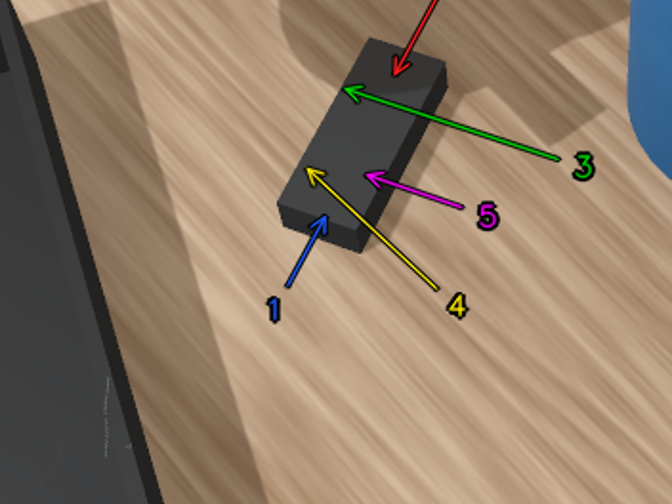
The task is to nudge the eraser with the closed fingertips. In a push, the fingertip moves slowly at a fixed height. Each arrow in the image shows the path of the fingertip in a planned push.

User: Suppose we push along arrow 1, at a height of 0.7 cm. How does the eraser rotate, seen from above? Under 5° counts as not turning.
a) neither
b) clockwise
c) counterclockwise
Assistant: a

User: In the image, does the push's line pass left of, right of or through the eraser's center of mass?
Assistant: Through it

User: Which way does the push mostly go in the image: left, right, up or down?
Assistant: up
